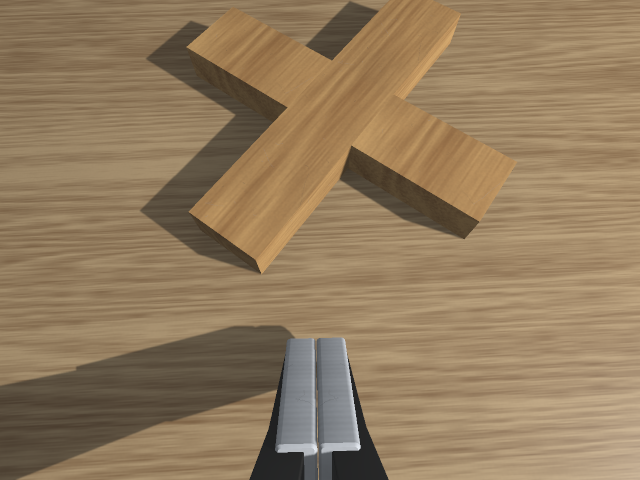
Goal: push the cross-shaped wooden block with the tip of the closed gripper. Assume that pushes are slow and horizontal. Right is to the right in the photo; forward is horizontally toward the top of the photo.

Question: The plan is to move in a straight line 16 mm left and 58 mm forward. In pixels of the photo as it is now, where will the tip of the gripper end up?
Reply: (266, 172)

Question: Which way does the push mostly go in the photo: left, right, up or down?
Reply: up

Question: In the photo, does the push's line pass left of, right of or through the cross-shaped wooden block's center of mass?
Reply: Left of it

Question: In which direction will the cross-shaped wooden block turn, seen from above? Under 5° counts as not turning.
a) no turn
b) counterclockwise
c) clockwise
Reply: c
